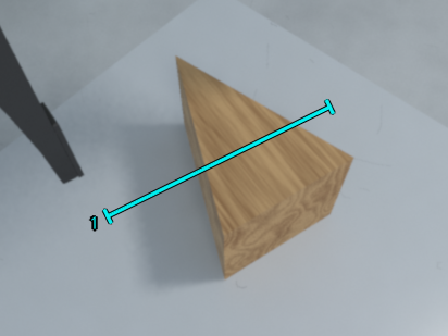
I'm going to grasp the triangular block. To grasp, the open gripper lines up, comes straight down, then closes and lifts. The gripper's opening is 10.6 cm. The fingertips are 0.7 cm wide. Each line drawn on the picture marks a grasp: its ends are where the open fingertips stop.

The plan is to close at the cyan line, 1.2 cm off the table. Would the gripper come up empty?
No.
